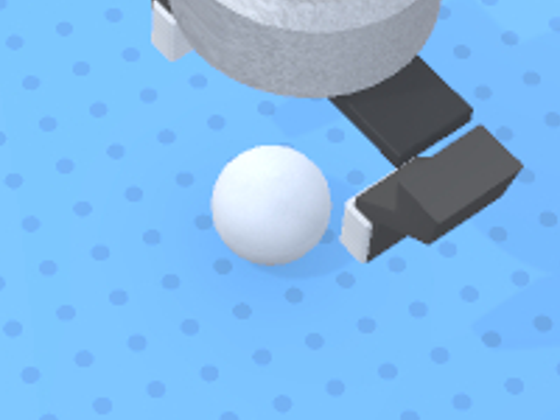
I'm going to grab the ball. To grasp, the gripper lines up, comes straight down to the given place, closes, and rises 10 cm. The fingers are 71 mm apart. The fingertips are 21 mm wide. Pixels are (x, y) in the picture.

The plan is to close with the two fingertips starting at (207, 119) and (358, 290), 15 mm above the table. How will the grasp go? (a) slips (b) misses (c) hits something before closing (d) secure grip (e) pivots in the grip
d
